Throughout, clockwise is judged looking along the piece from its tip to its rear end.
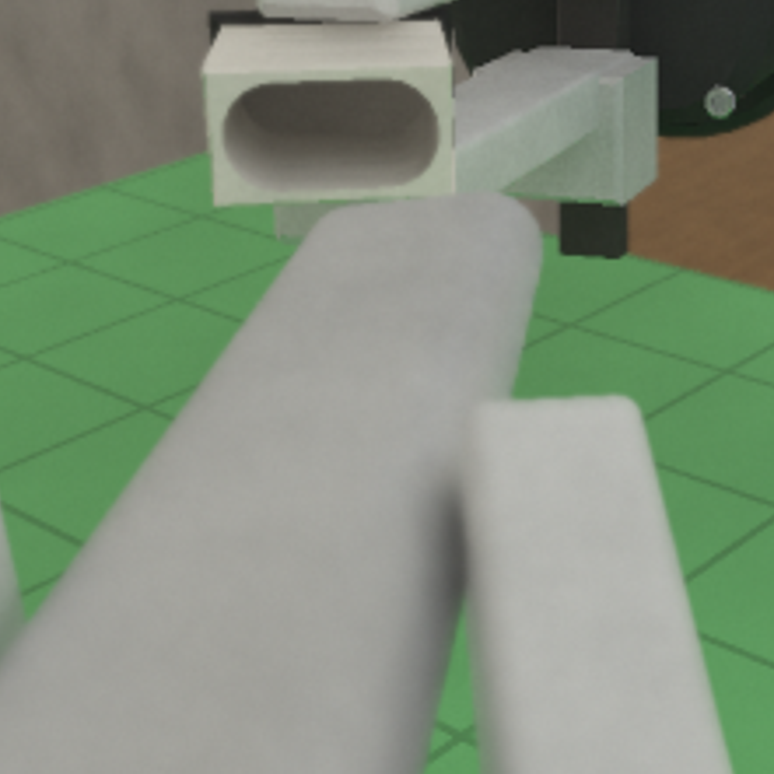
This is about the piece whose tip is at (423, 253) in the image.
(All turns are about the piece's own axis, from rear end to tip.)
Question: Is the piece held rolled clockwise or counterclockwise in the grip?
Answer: Clockwise
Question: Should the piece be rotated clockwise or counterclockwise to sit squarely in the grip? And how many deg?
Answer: 6° counterclockwise
